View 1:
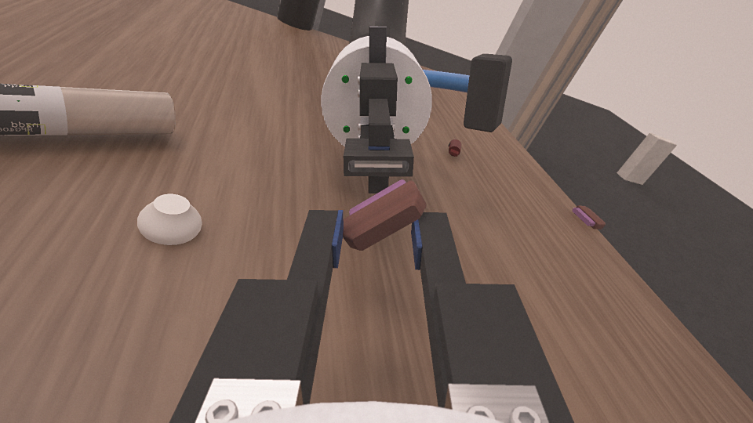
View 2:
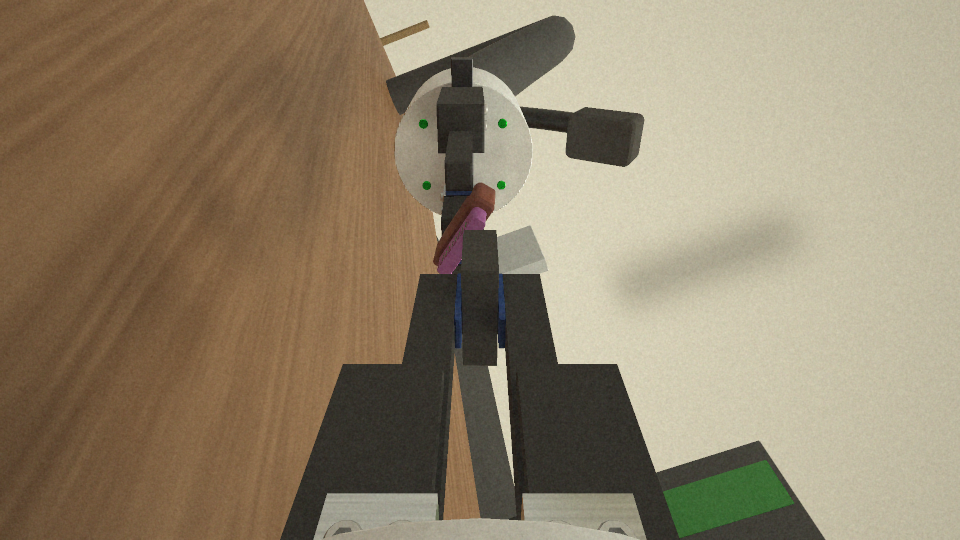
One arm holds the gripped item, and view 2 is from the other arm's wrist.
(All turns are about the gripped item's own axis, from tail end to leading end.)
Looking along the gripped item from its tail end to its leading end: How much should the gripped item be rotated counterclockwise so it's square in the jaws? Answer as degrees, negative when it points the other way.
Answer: -31.3

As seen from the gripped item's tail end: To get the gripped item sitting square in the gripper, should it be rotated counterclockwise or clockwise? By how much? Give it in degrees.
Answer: Clockwise, 31.3 degrees

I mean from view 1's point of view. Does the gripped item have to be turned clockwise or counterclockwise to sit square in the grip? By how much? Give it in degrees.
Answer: Clockwise, 31.3 degrees

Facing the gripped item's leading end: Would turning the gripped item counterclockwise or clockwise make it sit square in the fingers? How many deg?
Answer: Counterclockwise, 31.3 degrees
